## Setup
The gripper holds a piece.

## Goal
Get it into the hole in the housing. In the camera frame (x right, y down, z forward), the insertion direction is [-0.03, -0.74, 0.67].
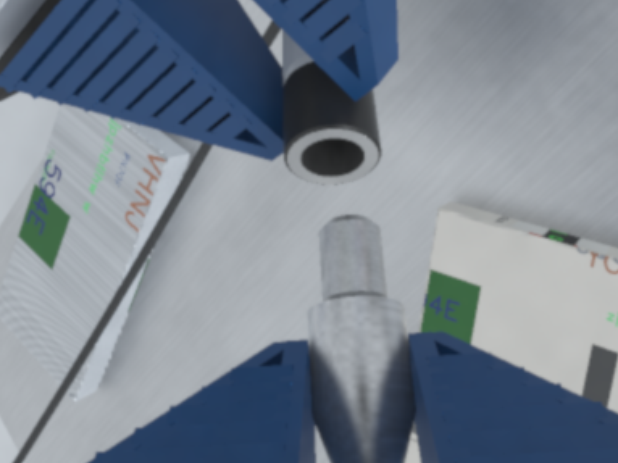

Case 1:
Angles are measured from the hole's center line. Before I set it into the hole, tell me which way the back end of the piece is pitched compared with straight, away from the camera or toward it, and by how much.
Away from the camera by 10°
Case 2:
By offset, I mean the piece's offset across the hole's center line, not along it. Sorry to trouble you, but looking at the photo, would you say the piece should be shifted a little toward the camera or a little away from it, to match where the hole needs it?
toward
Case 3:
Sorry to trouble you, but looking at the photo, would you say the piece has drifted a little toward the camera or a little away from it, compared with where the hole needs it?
away
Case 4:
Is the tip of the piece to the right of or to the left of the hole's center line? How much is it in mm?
1.8 mm right
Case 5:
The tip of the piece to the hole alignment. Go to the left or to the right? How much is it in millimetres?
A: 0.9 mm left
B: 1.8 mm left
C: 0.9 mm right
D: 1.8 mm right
B
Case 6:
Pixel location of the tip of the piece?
(348, 222)
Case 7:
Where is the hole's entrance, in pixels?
(332, 157)
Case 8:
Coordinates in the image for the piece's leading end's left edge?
(327, 224)
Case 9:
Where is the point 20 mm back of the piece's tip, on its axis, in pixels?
(359, 351)
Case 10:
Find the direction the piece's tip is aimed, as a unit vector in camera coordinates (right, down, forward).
[-0.04, -0.84, 0.54]
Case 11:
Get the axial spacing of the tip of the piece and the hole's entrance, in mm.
9.0
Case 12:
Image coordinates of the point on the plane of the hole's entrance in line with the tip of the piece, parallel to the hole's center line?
(345, 177)
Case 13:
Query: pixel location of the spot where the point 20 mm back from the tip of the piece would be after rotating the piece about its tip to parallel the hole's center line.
(358, 344)
